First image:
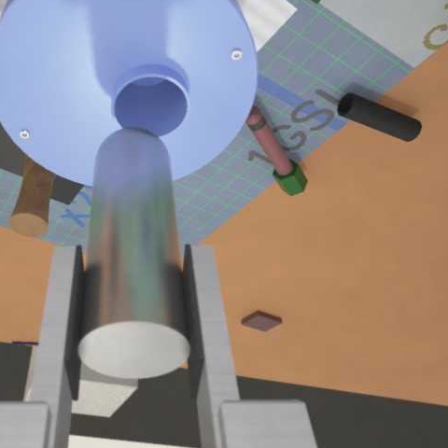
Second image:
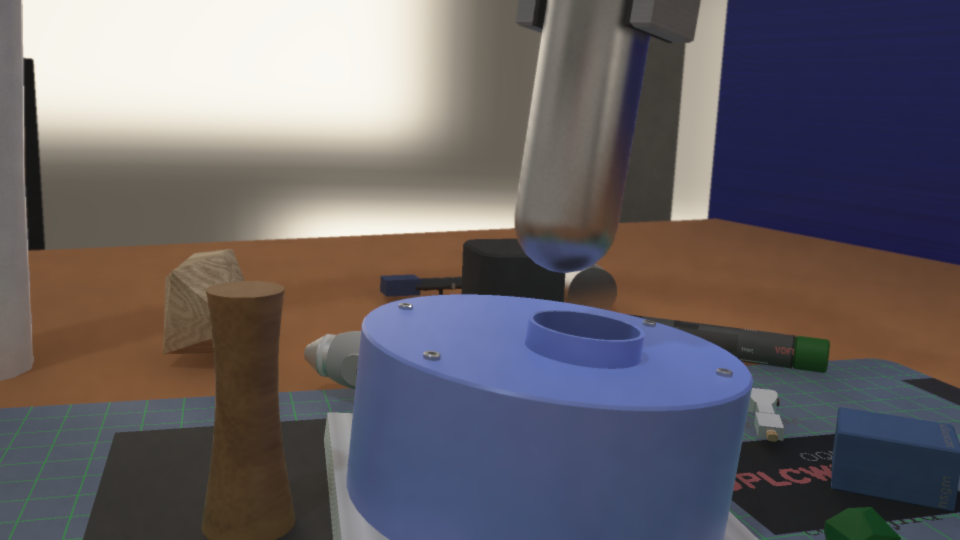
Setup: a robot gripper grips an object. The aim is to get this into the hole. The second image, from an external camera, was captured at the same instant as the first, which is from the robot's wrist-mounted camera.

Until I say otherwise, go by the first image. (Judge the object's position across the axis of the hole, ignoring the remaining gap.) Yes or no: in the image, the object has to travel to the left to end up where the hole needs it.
No
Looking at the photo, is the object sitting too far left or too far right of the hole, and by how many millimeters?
Too far left, 7.9 mm
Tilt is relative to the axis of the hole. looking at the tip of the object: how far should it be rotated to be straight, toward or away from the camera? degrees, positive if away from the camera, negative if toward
-3°
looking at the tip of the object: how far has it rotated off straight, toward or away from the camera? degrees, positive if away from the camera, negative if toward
+3°
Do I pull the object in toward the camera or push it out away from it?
Pull it in toward the camera, 5.7 mm.
